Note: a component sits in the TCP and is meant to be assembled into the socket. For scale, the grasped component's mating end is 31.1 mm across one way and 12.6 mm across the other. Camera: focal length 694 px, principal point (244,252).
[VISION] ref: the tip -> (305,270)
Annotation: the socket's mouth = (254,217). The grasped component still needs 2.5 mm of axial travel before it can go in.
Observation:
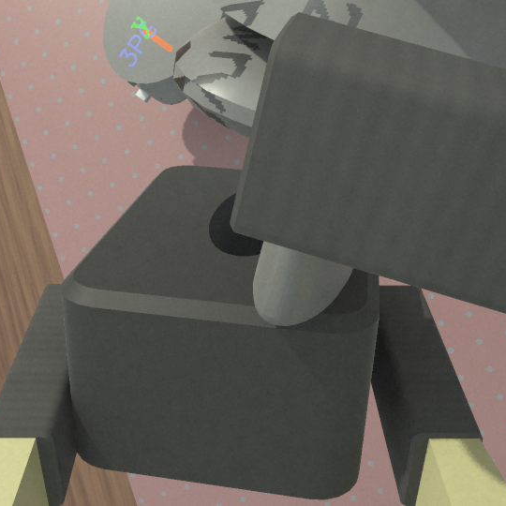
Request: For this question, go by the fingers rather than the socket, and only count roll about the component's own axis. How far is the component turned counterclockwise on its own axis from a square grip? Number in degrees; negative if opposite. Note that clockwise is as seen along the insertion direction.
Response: -11

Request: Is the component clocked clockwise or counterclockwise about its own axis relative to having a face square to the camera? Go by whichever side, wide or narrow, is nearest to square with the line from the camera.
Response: Clockwise

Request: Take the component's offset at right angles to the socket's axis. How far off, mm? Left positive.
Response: -9 mm

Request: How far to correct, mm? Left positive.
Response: 9 mm

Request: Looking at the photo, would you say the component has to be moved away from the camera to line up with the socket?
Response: Yes

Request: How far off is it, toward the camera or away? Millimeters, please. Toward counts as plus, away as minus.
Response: +26 mm

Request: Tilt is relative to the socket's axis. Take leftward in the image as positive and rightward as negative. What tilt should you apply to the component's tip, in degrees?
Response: -11°
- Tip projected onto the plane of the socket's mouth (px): (304,286)
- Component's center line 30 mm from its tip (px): (367,78)

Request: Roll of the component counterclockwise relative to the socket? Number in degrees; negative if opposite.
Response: -13
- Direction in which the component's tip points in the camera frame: [-0.21, 0.81, 0.54]

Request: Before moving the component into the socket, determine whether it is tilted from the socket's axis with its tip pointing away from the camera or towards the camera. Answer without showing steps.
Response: Away

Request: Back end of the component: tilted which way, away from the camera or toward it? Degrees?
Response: Toward the camera, 8°
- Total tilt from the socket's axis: 13°
